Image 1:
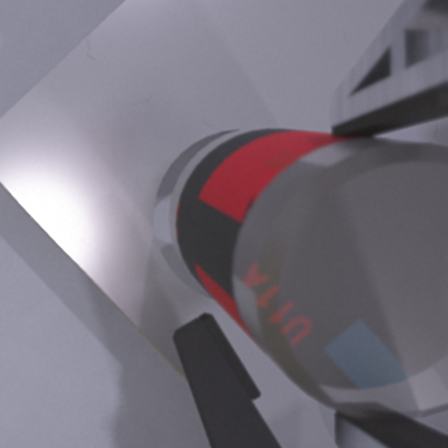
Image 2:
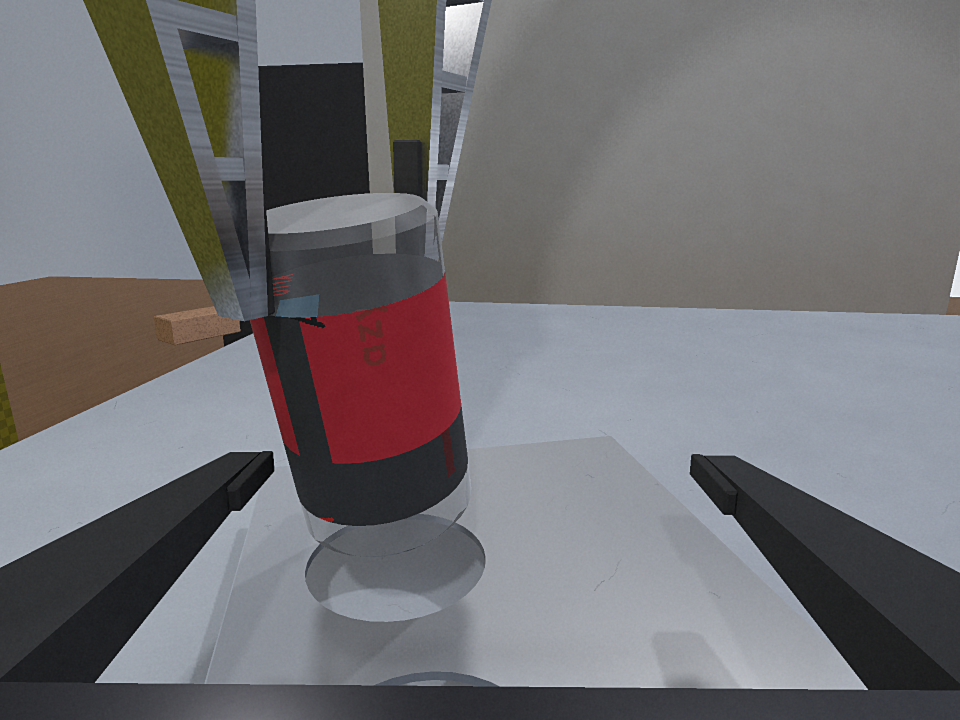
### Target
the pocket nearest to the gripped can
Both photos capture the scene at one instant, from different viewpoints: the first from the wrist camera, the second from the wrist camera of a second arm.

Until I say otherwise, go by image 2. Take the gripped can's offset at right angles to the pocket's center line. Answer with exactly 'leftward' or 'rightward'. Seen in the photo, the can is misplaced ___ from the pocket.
leftward
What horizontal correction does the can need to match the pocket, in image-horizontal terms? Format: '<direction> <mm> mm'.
right 1 mm
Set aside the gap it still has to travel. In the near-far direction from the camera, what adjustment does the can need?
Move it nearer the camera.
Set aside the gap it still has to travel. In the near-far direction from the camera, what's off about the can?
It's too far from the camera.
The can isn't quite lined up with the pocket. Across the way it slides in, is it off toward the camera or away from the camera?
away
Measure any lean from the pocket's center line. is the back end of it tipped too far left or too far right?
left
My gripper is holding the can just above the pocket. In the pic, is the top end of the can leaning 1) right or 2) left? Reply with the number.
2
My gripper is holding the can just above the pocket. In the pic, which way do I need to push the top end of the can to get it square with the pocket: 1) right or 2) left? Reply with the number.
1
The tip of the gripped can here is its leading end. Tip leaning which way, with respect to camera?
Away from the camera.
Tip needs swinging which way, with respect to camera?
Toward the camera.
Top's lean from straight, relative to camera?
8° toward the camera.
